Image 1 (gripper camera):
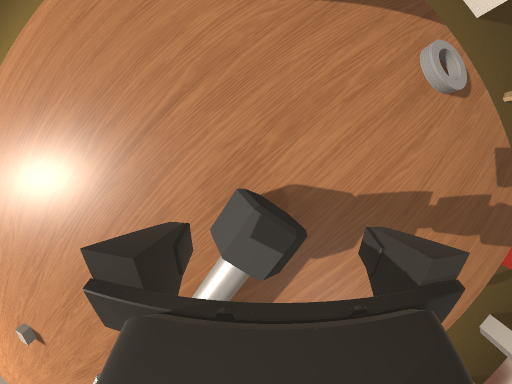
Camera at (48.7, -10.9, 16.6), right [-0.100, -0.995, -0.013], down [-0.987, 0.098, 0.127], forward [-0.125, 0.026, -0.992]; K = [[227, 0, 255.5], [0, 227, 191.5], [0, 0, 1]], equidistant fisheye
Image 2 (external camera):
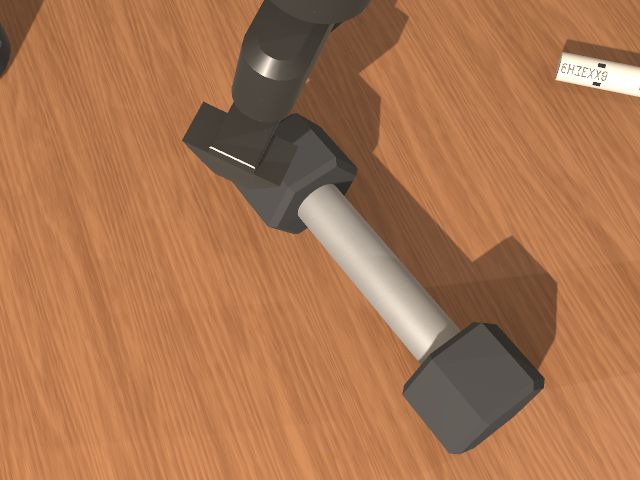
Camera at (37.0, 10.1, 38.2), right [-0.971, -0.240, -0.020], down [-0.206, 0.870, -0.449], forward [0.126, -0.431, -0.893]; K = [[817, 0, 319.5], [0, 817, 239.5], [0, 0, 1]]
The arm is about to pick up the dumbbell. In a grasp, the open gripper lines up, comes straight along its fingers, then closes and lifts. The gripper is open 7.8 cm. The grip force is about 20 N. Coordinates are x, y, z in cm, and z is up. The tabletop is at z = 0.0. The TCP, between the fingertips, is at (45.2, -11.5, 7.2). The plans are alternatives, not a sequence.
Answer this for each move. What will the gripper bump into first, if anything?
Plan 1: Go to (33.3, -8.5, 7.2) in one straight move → Nothing
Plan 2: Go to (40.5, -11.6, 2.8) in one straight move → The dumbbell
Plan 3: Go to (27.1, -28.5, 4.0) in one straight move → Nothing
